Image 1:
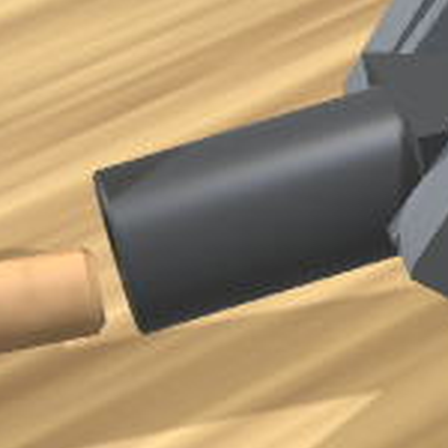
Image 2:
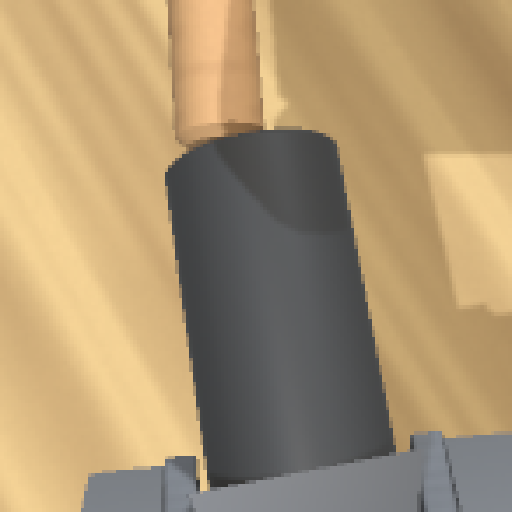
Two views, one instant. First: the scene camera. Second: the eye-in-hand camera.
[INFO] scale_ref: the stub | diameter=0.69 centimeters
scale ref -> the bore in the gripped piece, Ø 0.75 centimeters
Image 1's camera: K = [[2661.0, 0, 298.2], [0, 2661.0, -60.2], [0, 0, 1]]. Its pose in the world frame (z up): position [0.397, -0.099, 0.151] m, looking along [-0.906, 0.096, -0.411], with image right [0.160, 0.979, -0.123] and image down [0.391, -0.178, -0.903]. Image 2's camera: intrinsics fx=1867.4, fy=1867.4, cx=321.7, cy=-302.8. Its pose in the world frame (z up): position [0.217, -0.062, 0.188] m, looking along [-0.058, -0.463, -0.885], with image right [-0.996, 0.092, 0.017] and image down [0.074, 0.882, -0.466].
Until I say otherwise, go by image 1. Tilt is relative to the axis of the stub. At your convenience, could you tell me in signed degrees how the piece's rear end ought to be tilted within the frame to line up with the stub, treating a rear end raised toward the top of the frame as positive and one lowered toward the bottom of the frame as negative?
-6°
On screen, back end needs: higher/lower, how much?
Lower, 6°
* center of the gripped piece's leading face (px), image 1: (116,253)
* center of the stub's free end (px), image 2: (220,144)
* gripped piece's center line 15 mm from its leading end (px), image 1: (300,197)
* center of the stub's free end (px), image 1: (100,288)
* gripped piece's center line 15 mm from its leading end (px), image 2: (284,361)
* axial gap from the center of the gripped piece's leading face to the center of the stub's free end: 0.0017 m
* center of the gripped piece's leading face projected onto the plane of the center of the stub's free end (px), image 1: (94,257)
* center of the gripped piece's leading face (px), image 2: (250,159)
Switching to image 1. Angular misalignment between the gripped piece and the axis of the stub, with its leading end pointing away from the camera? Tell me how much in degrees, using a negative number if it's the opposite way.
-2
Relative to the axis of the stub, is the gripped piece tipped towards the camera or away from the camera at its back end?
away
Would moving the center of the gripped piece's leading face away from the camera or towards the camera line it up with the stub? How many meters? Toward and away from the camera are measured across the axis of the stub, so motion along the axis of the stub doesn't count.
0.0012 m towards
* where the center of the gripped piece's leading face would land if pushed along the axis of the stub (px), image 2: (249,137)
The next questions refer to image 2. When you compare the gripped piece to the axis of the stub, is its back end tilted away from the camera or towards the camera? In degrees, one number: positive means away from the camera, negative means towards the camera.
-4
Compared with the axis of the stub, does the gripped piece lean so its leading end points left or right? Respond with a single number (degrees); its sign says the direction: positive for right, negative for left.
-5
